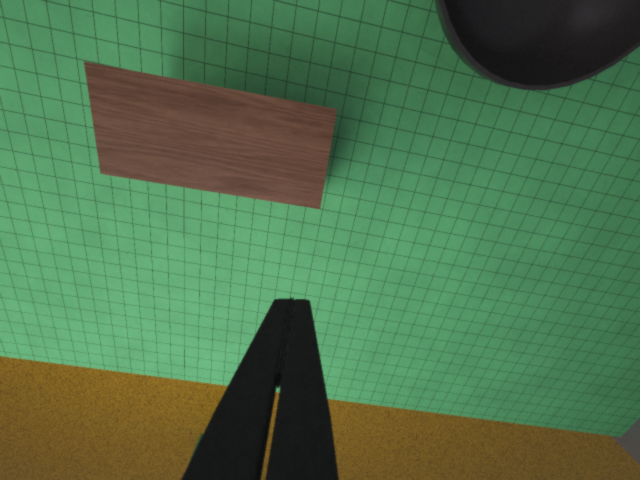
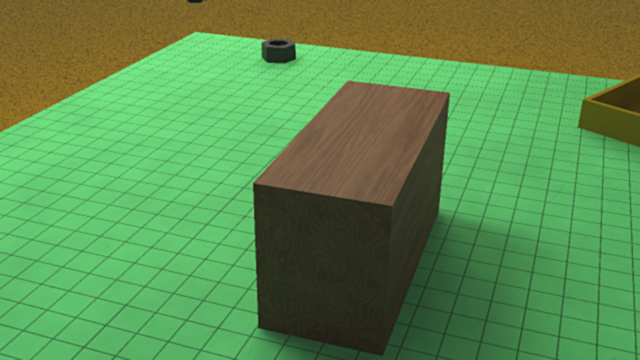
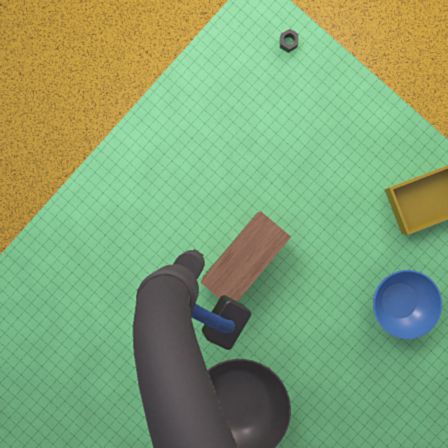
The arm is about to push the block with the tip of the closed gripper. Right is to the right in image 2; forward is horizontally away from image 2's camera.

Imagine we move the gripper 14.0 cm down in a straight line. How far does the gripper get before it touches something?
All the way
